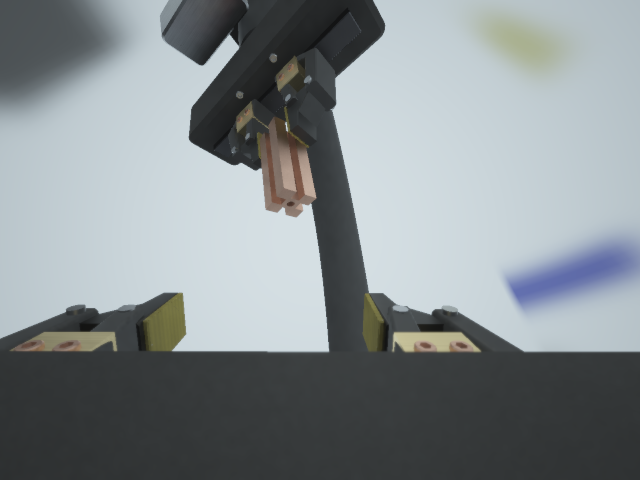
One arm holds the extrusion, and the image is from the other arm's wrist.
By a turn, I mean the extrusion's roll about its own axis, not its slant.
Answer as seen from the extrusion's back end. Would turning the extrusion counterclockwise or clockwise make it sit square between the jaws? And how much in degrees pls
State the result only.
counterclockwise, 15°

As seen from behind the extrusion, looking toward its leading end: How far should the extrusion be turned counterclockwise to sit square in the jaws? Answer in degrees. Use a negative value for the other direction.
15

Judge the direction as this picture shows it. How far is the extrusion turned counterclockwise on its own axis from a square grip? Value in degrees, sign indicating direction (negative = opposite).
15

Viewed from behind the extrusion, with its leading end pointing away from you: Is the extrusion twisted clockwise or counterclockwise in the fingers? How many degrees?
clockwise, 15°
